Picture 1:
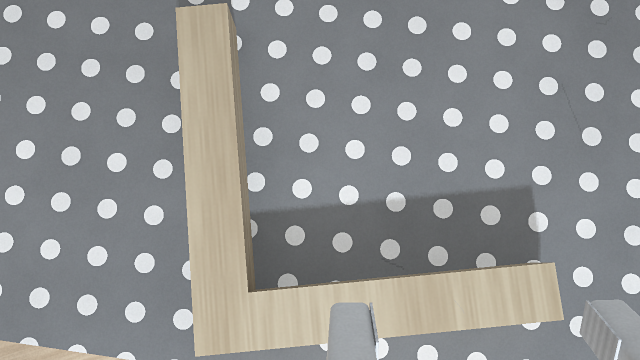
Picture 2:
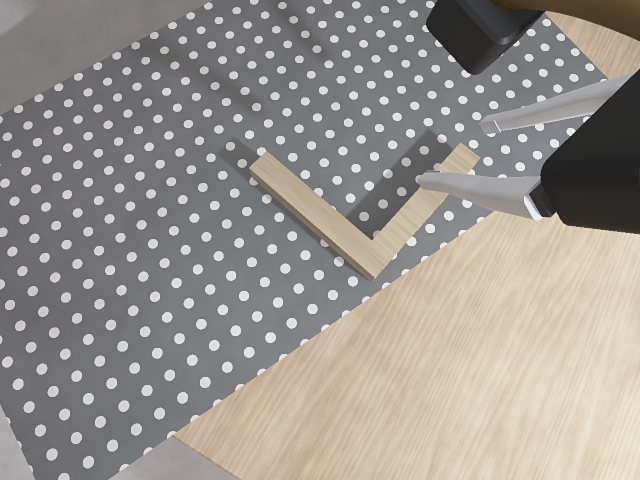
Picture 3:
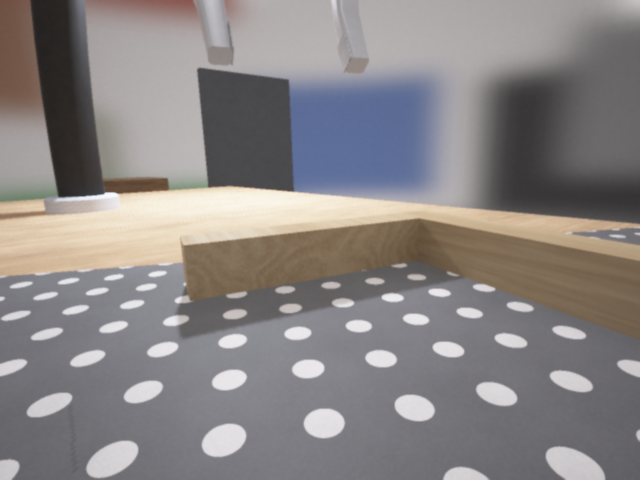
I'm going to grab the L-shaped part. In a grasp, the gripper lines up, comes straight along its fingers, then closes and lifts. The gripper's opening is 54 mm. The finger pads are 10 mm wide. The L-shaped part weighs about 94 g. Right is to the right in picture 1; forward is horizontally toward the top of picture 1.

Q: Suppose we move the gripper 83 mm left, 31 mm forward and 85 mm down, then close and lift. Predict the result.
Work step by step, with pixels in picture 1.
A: Open fingertips: [156, 222] and [283, 221]
Their height above the table: 18 mm
Way in: clear.
The fingers overlap it by 11 mm from their tips.
Width at the pads: 23 mm
Once gripped, the pads press on it about 5° from head-on.
Weight: about 94 g
Center of mass: [299, 232]
The pads can hold that.
Answer: It's held firmly, and lifts cleanly.

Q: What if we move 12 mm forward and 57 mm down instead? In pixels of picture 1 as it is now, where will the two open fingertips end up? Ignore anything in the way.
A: [356, 268] and [503, 267]
